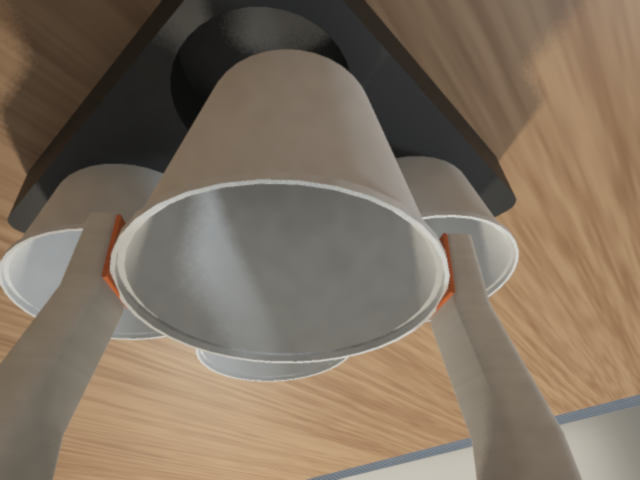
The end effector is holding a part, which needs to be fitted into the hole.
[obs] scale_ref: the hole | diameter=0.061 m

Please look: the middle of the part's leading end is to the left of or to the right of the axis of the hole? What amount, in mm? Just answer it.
8.6 mm right
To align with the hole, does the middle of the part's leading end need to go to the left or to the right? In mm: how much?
8.6 mm left
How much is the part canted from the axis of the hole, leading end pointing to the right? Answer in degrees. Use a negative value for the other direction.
4.2
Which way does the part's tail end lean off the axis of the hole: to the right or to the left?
left
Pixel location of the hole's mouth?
[263, 97]
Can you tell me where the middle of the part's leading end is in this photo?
[290, 125]
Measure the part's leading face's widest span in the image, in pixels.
163
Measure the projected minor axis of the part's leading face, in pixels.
133
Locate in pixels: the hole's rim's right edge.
[351, 96]
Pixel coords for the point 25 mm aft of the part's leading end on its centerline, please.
[288, 180]
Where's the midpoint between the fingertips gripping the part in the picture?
[285, 243]
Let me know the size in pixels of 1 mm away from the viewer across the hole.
2.5
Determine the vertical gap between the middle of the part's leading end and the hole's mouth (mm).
15.4
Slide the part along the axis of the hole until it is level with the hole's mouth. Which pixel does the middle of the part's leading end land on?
[288, 97]
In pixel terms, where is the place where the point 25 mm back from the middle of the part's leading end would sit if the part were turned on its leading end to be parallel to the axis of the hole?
[294, 180]
